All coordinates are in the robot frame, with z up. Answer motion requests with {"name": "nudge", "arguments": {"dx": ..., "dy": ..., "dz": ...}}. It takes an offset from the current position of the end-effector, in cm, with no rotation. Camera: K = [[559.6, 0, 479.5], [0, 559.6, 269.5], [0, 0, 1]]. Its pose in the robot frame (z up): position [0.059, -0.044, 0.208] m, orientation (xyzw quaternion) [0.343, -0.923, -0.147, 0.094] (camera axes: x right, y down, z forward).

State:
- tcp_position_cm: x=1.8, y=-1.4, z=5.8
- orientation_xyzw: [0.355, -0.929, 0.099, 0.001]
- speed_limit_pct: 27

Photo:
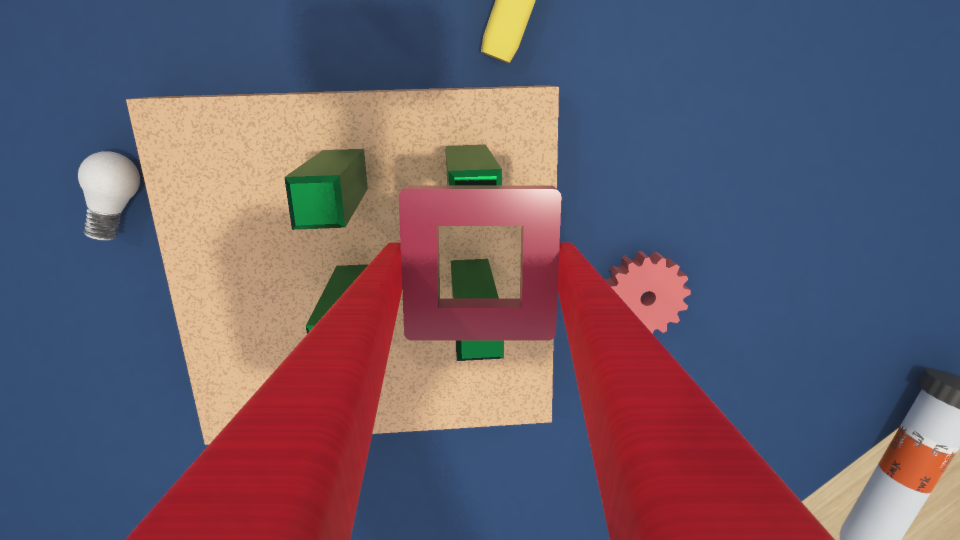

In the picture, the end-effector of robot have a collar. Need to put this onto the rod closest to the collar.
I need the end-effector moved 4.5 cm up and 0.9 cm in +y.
{"name": "nudge", "arguments": {"dx": 0.0, "dy": 0.9, "dz": 4.5}}

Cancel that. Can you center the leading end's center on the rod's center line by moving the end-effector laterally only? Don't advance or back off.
{"name": "nudge", "arguments": {"dx": 1.1, "dy": -1.2, "dz": 0.0}}
